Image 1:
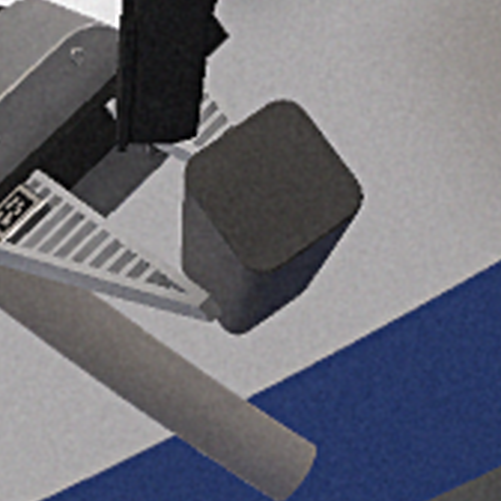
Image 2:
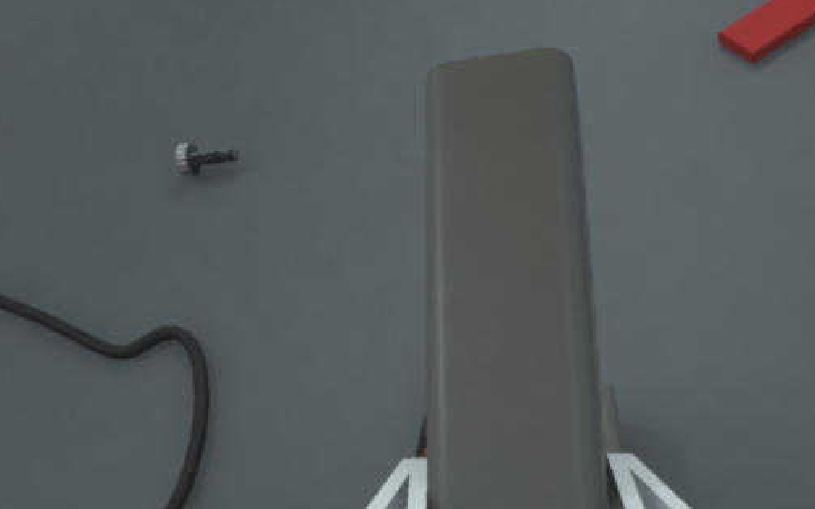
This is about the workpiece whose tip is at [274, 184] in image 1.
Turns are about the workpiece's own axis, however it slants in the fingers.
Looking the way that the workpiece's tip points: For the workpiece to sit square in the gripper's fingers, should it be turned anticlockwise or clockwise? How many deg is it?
10° clockwise

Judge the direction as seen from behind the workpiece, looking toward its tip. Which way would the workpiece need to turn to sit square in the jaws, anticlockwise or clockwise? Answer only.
clockwise

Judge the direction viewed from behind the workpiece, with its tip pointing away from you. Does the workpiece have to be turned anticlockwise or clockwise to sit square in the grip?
clockwise
